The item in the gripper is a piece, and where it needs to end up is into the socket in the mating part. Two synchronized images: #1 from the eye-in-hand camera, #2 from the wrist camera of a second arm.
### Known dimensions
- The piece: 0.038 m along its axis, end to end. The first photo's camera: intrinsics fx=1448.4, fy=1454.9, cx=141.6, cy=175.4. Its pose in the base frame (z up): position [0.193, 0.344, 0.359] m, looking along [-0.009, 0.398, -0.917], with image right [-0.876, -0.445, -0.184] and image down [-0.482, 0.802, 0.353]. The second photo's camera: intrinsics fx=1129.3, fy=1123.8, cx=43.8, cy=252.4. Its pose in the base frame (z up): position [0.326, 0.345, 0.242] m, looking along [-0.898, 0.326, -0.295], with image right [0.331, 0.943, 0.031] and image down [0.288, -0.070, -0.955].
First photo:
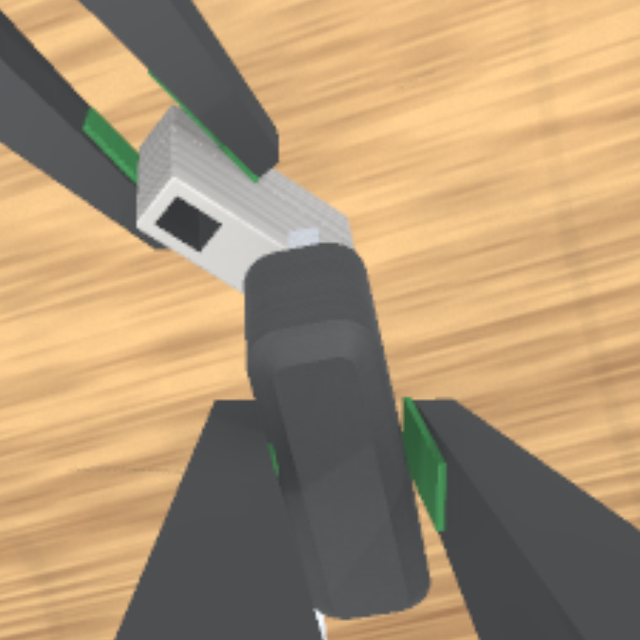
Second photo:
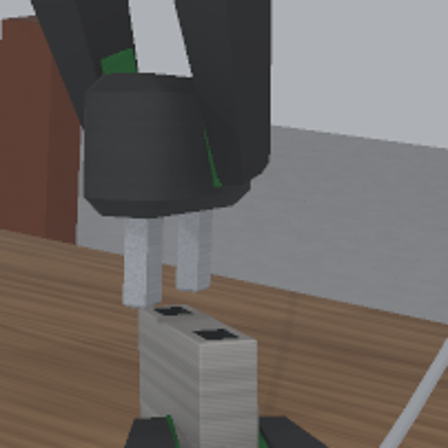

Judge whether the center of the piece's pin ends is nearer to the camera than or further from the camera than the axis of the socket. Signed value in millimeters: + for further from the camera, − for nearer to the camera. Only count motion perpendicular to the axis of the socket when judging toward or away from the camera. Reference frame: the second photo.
11.0

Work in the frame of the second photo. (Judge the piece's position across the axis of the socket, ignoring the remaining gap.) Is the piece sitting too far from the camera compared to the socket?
Yes

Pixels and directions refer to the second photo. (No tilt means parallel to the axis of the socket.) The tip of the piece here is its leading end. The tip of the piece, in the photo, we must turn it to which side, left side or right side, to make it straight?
right

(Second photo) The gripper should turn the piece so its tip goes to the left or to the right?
So the tip goes to the right.

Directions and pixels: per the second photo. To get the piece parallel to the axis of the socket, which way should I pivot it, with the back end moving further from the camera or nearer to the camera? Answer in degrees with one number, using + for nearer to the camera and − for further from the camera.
0.7

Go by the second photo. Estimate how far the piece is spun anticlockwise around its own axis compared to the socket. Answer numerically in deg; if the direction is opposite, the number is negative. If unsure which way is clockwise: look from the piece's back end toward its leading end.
-40.9

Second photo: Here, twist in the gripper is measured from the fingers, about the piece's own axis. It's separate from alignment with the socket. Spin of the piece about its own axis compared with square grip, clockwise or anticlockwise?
Anticlockwise
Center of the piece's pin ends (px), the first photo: (323, 314)
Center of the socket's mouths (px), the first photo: (253, 265)
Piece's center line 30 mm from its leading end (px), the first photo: (339, 452)
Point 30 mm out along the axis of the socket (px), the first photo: (266, 388)
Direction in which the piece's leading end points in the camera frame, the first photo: [0.05, -0.47, 0.88]
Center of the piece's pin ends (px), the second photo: (168, 297)
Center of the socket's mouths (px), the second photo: (192, 322)
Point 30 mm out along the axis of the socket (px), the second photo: (190, 139)
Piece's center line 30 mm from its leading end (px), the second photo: (174, 124)
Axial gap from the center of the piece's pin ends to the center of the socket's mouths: 2.4 mm
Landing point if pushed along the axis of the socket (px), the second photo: (169, 310)
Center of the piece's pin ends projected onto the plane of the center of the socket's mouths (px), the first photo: (321, 305)
